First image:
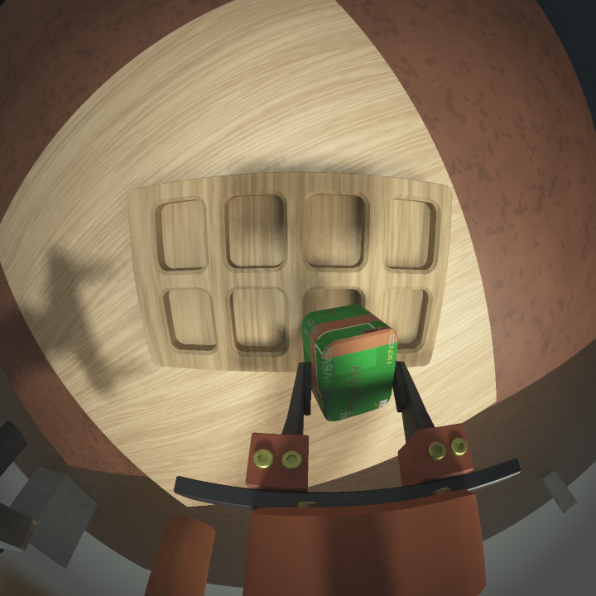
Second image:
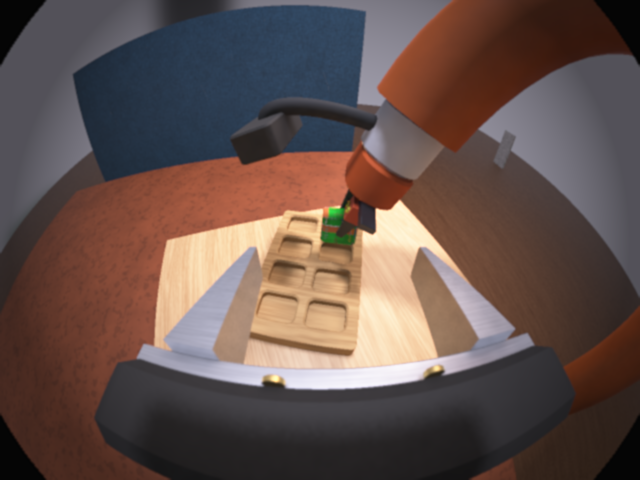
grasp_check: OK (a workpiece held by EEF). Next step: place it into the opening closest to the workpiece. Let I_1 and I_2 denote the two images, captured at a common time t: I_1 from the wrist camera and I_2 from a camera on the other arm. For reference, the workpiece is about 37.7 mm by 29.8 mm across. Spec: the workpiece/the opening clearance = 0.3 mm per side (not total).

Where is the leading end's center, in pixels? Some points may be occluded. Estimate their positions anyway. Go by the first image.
[334, 345]
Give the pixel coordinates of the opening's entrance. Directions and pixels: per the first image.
[333, 323]
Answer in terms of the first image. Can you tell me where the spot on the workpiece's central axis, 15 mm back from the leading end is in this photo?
[347, 362]
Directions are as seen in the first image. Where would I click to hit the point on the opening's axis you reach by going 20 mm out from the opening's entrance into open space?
[338, 339]
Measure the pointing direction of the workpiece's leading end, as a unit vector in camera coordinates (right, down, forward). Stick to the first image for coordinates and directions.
[-0.25, -0.32, 0.91]
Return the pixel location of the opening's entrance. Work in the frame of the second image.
[335, 251]
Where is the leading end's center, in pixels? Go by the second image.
[337, 236]
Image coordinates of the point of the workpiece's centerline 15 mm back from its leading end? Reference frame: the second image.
[339, 224]
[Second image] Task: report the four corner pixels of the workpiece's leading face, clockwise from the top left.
[321, 229], [352, 232], [354, 245], [320, 241]
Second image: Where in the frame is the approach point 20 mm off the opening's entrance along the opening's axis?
[337, 239]
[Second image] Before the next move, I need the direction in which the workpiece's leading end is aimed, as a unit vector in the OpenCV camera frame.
[-0.09, 0.85, 0.52]
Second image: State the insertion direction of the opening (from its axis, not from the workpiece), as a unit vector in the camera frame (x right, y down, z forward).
[-0.04, 0.71, 0.71]
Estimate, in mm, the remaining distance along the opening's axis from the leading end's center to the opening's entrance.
27.0 mm
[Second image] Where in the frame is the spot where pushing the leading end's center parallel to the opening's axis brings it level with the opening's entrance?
[335, 253]
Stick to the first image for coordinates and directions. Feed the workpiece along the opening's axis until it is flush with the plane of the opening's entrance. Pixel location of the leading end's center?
[328, 322]
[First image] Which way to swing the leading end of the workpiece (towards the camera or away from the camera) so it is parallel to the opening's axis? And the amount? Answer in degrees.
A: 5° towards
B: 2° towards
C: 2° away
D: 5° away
D
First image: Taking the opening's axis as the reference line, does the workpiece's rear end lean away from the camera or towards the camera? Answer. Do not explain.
Away
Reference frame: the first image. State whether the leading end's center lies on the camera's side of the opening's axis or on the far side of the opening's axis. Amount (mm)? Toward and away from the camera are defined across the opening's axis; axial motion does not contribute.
1.3 mm to the camera's side
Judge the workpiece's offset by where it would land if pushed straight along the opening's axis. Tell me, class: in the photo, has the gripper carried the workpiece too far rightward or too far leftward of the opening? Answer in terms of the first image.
It has carried it too far leftward.
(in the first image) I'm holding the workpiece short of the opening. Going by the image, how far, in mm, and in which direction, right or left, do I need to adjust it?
2.5 mm, right
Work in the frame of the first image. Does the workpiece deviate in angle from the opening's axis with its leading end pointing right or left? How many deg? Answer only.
13° left
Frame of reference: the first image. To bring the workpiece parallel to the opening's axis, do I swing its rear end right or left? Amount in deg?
13° left
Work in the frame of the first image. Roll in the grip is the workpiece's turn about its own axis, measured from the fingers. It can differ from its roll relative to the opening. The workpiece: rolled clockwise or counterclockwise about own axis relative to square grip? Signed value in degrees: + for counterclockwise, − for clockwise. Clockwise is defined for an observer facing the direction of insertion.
4
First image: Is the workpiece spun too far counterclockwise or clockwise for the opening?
Counterclockwise
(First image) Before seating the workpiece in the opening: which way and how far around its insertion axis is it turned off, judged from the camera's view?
counterclockwise 5°
